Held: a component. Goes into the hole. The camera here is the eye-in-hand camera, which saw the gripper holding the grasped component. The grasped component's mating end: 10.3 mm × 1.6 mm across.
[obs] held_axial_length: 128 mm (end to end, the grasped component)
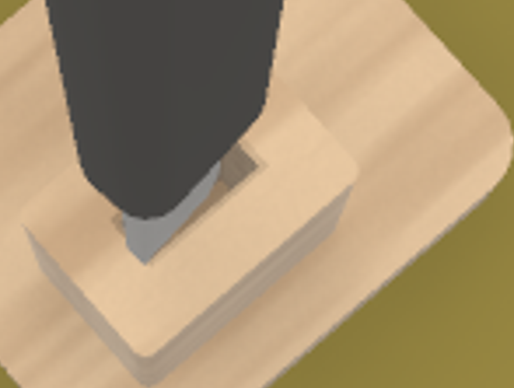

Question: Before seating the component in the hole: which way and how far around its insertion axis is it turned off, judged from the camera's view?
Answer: counterclockwise 7°
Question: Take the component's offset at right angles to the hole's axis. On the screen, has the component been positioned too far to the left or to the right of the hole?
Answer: It has been positioned too far to the left.
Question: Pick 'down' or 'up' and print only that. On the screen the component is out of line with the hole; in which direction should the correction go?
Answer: up
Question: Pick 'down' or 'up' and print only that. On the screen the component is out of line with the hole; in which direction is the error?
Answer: down
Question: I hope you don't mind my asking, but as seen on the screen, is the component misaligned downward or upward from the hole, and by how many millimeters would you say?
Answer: Downward, 3.8 mm
